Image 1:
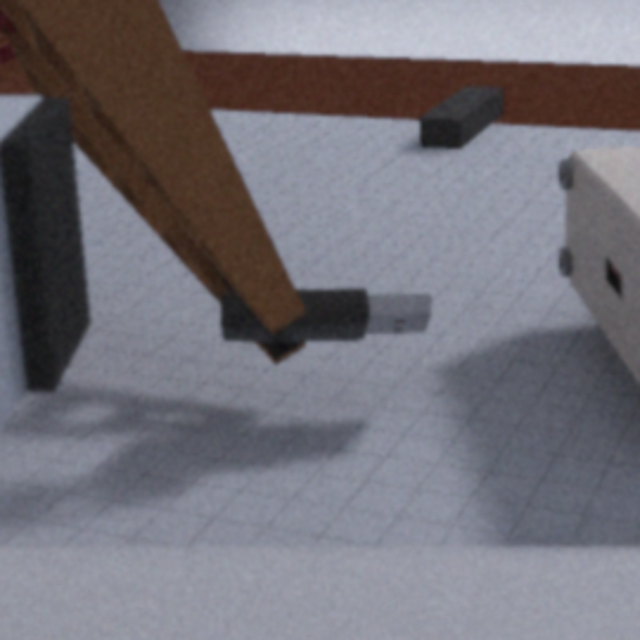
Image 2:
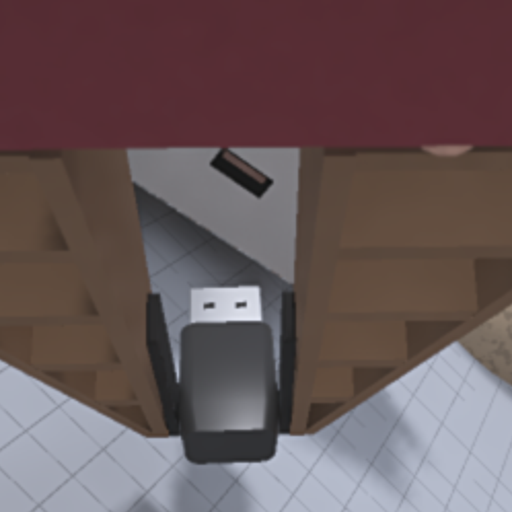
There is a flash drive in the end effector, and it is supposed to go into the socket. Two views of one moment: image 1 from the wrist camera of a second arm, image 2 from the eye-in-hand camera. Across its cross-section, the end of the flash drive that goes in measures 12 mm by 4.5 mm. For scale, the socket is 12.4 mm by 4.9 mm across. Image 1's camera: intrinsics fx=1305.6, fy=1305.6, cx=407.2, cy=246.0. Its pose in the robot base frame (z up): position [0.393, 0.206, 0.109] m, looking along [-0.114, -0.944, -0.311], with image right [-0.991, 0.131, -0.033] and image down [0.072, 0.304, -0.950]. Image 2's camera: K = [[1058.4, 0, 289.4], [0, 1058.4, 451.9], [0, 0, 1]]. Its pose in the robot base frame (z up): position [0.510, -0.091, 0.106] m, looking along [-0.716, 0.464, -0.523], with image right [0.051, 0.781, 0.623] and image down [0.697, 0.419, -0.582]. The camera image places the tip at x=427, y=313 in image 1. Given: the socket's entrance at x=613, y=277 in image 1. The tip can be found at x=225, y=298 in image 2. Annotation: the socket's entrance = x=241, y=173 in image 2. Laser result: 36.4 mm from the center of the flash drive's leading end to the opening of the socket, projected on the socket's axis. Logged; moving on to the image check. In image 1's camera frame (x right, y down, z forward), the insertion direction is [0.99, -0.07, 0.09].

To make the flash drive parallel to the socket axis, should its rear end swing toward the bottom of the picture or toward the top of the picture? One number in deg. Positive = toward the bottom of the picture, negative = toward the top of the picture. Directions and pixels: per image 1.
3
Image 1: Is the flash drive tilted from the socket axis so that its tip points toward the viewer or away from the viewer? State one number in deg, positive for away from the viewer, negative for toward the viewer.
1
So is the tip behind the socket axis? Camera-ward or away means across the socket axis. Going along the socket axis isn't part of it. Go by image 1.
Yes
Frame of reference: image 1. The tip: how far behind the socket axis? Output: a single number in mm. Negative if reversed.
1.7
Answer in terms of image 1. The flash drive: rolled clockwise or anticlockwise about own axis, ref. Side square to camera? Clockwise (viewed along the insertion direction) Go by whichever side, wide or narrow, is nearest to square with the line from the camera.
Anticlockwise
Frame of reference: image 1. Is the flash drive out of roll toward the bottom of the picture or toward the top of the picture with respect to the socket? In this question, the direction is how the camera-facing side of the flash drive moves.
Up
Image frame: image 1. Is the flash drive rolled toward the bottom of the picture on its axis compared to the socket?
No
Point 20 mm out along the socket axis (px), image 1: x=511, y=284
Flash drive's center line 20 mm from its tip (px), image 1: x=323, y=315
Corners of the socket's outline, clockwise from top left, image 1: x=605, y=255, x=622, y=275, x=621, y=300, x=605, y=278
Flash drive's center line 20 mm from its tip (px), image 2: x=227, y=367
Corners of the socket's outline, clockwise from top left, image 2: x=223, y=145, x=274, y=181, x=259, y=199, x=208, y=164
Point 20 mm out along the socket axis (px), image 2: x=242, y=227
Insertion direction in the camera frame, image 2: [-0.03, -0.69, 0.73]
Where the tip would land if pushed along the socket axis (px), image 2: x=227, y=190
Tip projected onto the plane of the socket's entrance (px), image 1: x=613, y=300
